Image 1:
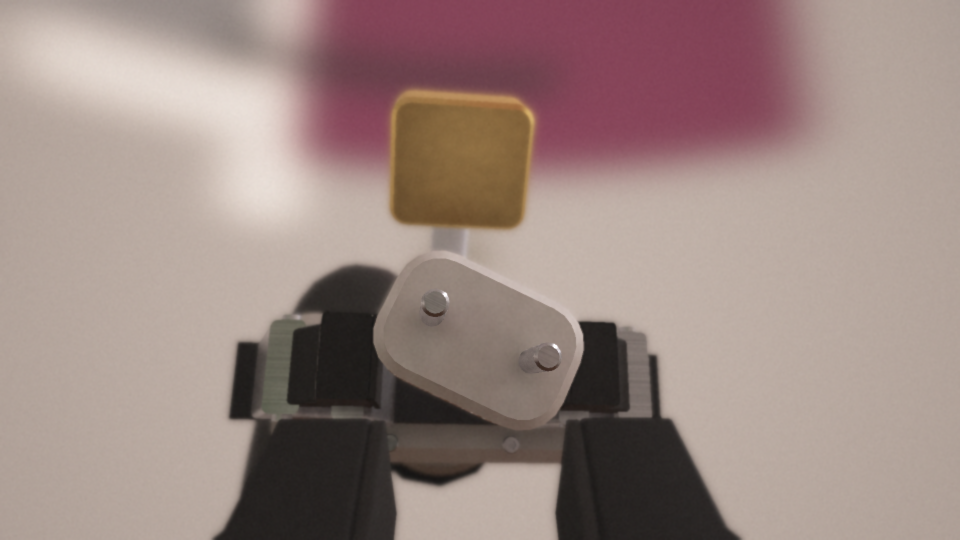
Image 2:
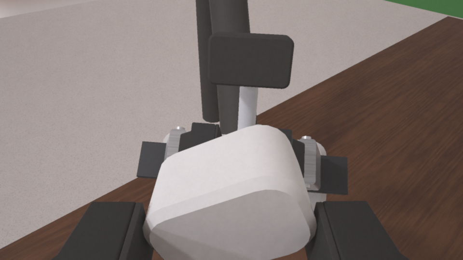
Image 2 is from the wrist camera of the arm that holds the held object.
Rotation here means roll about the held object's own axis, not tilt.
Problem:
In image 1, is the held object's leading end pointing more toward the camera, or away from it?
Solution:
toward
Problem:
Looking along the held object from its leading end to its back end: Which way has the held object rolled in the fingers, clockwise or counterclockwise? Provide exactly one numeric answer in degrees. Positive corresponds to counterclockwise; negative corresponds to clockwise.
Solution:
-24
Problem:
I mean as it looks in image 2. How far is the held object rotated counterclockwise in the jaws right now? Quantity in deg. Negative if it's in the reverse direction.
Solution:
+24
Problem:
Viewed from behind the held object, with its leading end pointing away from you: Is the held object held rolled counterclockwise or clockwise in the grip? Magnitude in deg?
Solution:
counterclockwise, 24 deg
